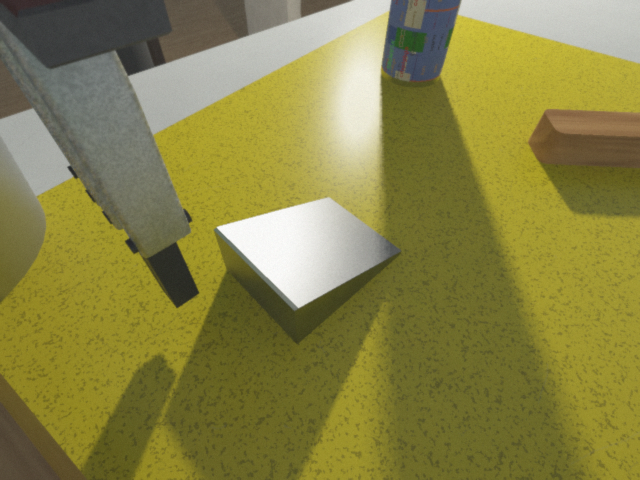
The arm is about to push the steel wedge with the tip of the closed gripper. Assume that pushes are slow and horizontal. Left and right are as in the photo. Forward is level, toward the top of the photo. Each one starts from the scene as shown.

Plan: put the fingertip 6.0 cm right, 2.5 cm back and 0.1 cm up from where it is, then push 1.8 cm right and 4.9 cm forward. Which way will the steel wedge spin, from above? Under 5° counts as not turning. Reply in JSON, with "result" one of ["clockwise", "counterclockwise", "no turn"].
{"result": "counterclockwise"}

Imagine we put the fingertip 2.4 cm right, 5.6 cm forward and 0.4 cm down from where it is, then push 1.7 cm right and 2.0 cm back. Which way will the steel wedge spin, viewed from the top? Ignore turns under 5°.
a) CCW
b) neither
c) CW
b

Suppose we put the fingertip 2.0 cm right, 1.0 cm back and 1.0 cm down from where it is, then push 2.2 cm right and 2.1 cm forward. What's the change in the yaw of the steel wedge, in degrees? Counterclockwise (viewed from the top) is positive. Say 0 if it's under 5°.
0

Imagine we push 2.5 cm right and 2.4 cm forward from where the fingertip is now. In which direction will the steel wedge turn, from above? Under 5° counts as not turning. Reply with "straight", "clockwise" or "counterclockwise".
clockwise

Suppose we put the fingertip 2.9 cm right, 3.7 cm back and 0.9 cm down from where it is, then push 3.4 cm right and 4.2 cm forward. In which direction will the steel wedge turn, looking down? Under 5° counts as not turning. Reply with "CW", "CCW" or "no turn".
CCW

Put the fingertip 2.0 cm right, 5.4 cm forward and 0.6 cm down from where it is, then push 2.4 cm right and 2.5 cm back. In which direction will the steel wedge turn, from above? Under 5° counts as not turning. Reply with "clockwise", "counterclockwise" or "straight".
straight

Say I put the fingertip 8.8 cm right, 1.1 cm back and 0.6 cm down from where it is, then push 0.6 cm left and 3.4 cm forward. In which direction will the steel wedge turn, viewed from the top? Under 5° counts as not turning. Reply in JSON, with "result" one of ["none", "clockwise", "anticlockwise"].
{"result": "anticlockwise"}

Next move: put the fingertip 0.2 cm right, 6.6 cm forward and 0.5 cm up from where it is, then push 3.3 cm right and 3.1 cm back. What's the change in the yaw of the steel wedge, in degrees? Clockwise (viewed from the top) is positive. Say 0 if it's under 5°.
0

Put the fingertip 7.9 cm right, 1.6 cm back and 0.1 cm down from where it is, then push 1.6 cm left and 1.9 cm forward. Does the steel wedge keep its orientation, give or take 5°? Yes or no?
Yes

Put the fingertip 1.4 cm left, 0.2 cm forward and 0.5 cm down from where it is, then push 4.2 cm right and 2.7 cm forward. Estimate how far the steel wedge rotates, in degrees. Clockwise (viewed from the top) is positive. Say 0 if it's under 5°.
16

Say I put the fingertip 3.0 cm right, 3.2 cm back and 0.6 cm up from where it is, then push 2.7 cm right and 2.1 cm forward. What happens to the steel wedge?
It slides, and turns counterclockwise by about 15° (seen from above).
